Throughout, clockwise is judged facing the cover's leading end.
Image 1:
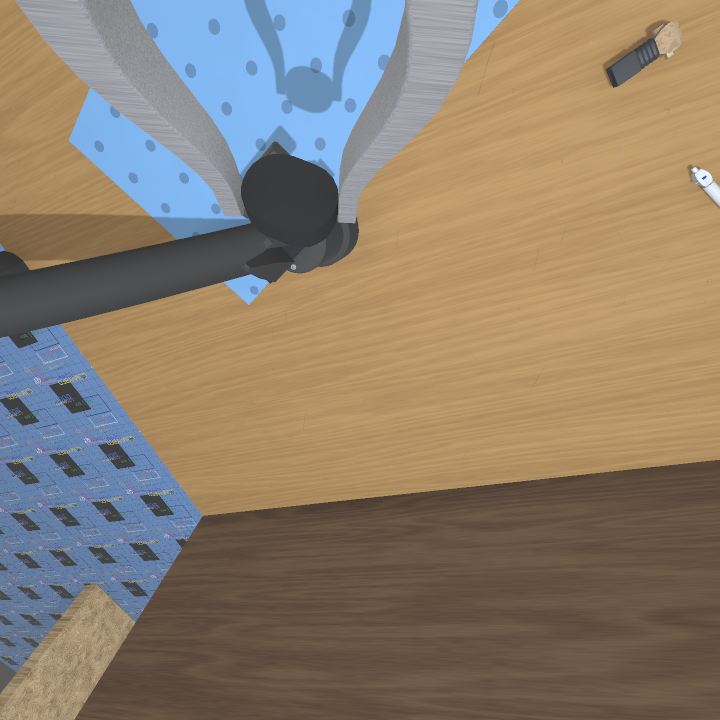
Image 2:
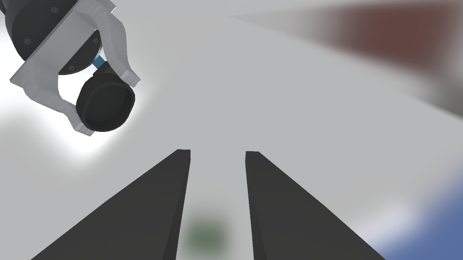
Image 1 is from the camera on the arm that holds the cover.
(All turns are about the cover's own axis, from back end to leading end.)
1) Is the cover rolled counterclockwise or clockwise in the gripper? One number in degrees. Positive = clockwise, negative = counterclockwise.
-20
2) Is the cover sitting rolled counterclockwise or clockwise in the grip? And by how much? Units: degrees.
counterclockwise, 20°
